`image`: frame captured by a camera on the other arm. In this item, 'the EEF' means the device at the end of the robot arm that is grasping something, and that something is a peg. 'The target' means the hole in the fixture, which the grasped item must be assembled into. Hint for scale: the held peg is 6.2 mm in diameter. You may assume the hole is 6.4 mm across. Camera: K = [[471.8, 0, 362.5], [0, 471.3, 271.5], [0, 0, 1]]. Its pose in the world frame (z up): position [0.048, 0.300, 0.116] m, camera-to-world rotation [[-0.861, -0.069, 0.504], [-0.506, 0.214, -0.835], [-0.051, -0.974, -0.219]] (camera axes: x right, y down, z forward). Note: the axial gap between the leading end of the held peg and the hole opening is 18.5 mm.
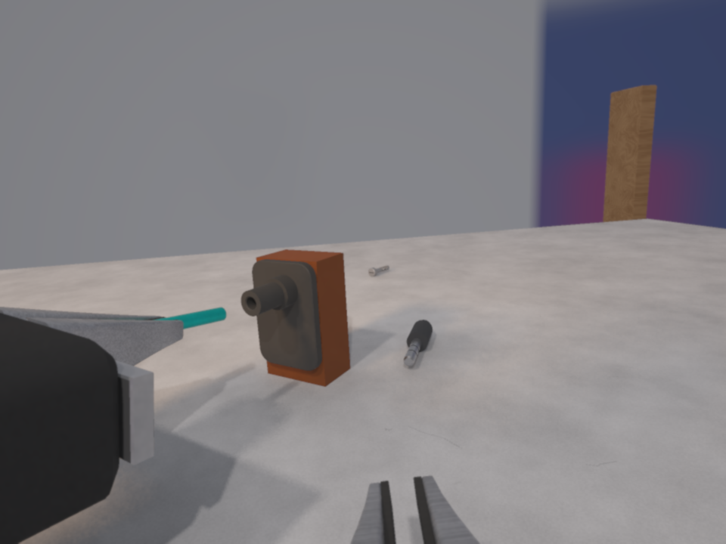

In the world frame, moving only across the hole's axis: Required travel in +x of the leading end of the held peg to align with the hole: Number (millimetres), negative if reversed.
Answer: 0.8

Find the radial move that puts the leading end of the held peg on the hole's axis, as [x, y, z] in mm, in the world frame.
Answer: [0.8, 0.0, -0.6]

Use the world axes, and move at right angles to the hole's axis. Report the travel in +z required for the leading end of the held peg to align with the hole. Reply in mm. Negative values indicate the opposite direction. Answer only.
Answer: -0.6

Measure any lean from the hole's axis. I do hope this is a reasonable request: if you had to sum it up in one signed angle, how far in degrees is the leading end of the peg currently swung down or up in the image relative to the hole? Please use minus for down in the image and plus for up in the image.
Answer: -7°

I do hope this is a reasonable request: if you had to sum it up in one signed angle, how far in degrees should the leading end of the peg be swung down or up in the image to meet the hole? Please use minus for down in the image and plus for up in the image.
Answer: +7°

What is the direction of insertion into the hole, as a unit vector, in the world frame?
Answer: [0.00, -1.00, 0.00]

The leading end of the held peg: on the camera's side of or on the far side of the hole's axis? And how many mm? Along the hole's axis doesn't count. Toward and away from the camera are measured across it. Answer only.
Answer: 1.0 mm to the camera's side

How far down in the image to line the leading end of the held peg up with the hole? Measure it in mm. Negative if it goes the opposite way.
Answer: 0.3

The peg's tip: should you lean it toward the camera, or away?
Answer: toward

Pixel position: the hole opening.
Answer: (250, 303)

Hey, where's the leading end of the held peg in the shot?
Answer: (222, 313)

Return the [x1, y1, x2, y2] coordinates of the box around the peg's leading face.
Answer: [219, 308, 226, 318]

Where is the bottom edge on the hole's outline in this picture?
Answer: (253, 309)

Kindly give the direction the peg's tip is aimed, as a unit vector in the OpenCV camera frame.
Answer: [0.50, -0.08, 0.86]

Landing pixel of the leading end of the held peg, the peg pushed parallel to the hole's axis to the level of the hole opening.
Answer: (251, 302)

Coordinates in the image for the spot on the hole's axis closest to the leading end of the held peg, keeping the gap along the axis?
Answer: (221, 314)
